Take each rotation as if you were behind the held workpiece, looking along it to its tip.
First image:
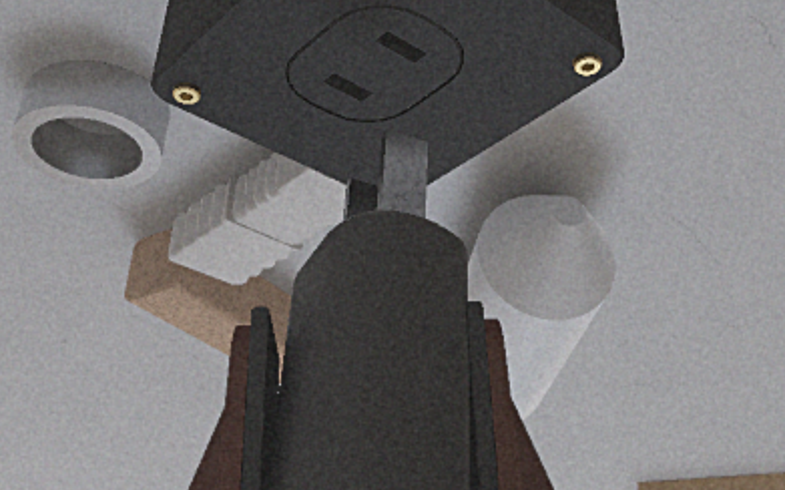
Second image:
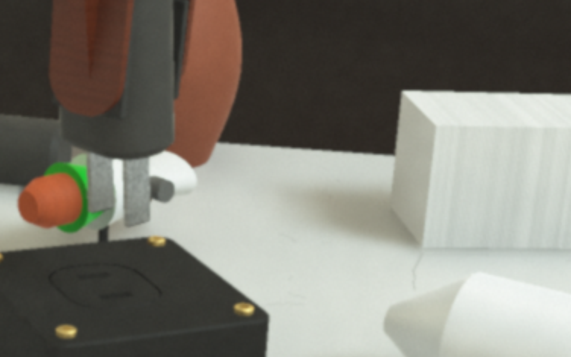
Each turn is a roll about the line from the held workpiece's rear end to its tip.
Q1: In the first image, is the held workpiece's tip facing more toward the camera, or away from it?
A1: away
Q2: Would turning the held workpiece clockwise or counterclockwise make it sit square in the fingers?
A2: counterclockwise
